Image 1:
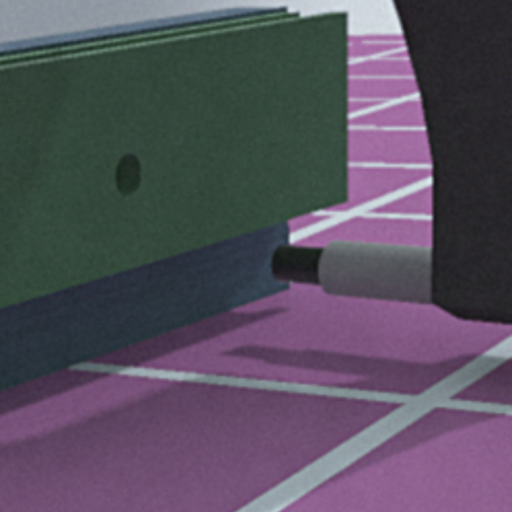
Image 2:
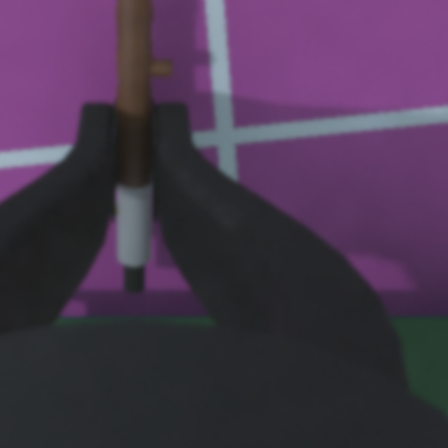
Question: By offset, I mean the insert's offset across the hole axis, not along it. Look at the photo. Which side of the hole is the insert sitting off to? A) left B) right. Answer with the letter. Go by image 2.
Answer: A
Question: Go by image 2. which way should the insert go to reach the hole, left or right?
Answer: right
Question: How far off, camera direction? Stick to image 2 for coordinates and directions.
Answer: 12.5 mm too far from the camera.
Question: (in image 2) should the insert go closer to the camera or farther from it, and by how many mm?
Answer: closer to the camera, 12.5 mm
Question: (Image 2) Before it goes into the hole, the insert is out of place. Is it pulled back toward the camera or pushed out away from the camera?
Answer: Pushed out
